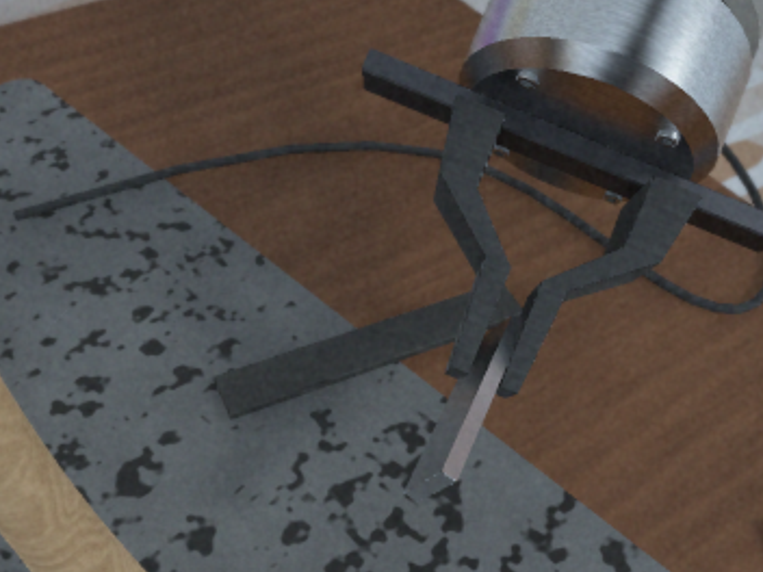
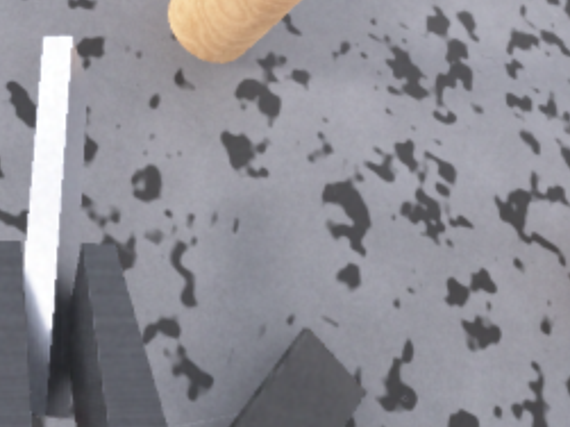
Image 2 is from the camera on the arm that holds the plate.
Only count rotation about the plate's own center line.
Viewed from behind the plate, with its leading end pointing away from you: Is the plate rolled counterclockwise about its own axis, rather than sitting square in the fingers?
Yes

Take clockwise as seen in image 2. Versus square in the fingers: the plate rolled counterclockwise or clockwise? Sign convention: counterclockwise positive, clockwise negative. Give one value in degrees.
18

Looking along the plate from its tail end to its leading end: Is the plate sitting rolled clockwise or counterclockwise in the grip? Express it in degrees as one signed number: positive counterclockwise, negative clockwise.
18
